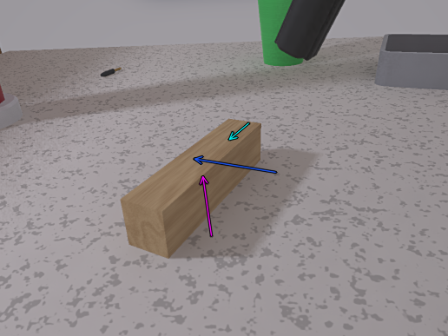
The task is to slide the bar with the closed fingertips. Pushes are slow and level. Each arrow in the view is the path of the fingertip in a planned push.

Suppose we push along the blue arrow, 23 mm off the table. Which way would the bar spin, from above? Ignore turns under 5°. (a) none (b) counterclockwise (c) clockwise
b
